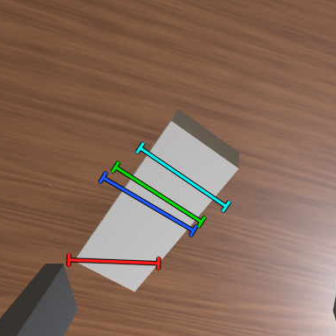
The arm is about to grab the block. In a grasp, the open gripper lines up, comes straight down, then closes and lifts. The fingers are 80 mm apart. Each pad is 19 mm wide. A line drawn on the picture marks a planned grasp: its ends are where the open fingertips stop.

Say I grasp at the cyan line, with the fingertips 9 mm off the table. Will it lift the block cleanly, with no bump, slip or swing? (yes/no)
yes
